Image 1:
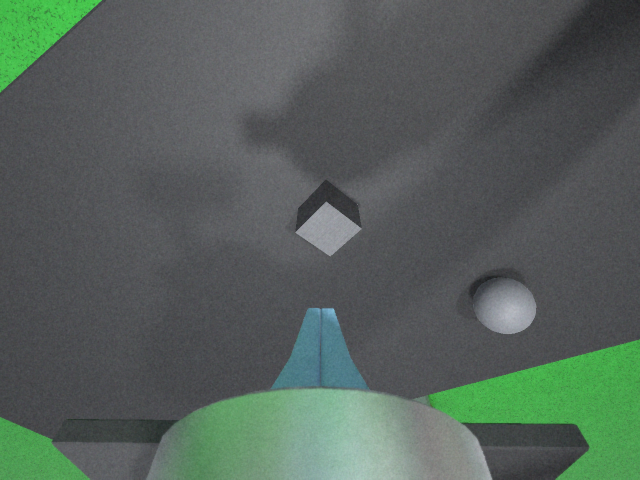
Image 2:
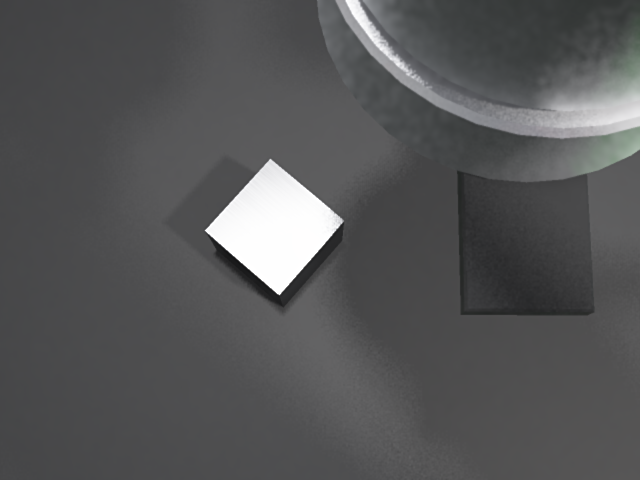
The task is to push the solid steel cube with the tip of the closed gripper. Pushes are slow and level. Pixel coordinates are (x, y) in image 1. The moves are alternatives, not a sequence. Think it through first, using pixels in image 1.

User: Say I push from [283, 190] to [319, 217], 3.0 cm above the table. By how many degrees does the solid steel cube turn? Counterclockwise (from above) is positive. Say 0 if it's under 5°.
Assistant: Center of mass: [328, 217]
Looking along the push, its line passes 0.1 cm left of the center of mass.
That leaves almost no lever to turn it.
Answer: 0

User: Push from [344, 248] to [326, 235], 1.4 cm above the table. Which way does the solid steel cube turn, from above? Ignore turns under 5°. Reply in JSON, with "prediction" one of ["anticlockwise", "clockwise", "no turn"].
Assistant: Center of mass: [328, 217]
Looking along the push, its line passes 1.8 cm left of the center of mass.
Pushing on the left turns it clockwise.
Answer: {"prediction": "clockwise"}

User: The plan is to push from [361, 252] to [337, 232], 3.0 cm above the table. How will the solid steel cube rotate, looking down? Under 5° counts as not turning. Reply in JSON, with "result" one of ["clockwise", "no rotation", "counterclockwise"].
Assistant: Center of mass: [328, 217]
The line of the push goes through the center of mass.
That leaves almost no lever to turn it.
Answer: {"result": "no rotation"}
